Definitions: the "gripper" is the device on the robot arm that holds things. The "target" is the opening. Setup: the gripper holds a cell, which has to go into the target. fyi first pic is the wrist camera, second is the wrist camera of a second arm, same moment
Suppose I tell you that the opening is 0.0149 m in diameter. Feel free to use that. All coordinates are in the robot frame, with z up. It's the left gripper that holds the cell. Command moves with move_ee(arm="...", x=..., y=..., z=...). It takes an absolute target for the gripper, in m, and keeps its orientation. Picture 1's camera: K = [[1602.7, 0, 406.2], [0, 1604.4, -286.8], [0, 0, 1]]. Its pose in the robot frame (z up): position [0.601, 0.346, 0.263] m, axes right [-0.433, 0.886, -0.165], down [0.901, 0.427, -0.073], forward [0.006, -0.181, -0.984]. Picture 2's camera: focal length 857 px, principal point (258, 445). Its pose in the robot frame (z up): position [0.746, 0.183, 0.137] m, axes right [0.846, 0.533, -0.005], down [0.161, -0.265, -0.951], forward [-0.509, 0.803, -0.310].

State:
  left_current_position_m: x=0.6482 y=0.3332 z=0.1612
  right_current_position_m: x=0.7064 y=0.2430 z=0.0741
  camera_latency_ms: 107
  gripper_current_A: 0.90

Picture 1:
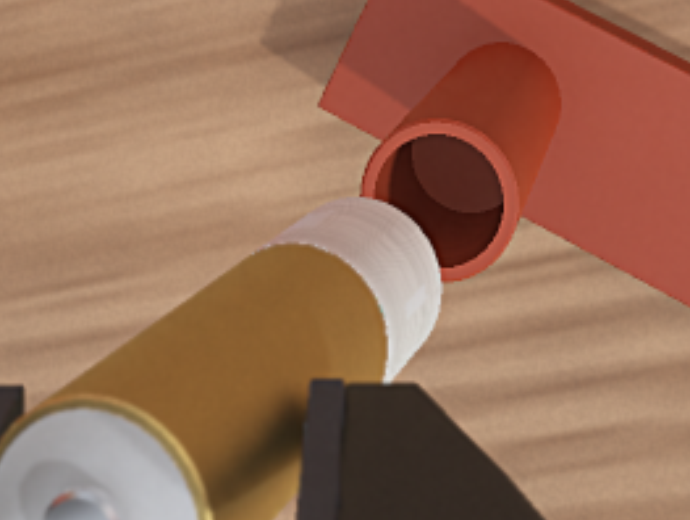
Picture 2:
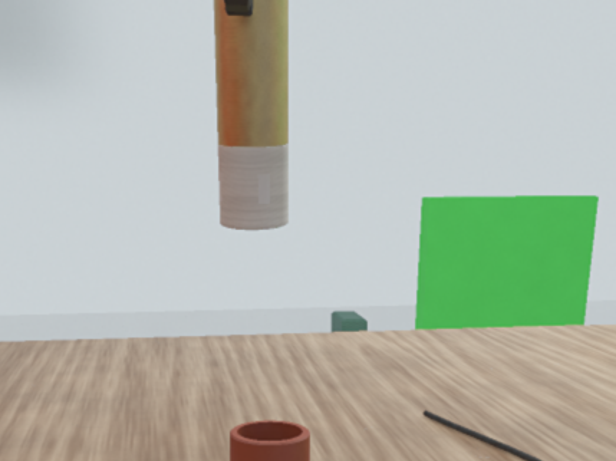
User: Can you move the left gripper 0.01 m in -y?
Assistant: move_ee(arm="left", x=0.6482, y=0.3232, z=0.1612)
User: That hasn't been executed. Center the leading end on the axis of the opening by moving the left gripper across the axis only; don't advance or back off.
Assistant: move_ee(arm="left", x=0.6511, y=0.3346, z=0.1612)
